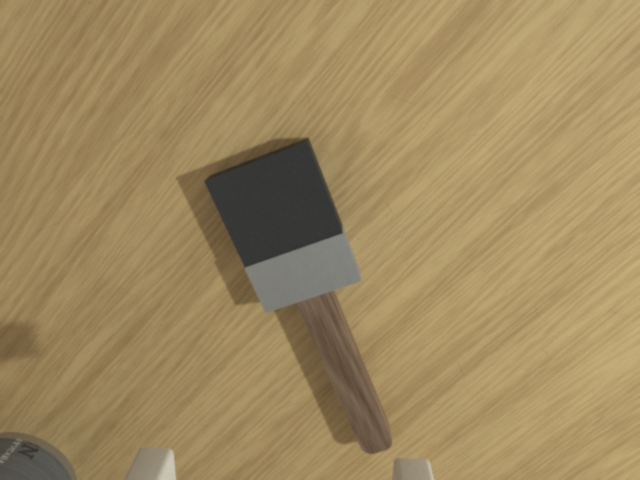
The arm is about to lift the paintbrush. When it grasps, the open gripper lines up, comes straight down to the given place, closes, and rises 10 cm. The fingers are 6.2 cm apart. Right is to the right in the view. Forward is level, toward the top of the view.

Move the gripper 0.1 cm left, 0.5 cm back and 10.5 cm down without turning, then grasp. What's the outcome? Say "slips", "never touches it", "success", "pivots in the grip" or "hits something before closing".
never touches it

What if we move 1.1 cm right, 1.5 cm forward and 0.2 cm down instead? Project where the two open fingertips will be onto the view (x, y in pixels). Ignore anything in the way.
[212, 424] and [433, 433]

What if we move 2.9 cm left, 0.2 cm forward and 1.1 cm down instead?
[91, 433] and [292, 441]

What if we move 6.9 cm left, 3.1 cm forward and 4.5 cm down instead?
[10, 298] and [185, 305]

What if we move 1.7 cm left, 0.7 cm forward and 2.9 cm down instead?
[149, 387] and [332, 394]
